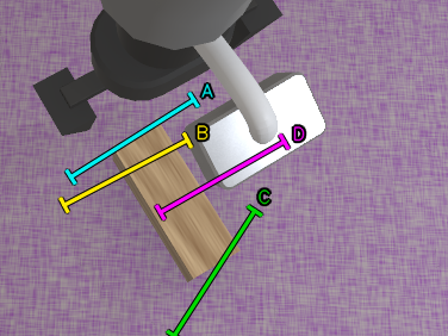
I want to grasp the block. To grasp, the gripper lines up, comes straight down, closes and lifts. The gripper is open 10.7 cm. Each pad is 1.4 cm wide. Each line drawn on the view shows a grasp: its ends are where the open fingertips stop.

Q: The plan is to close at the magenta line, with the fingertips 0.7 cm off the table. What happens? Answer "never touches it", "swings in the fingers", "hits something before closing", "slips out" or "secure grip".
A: hits something before closing
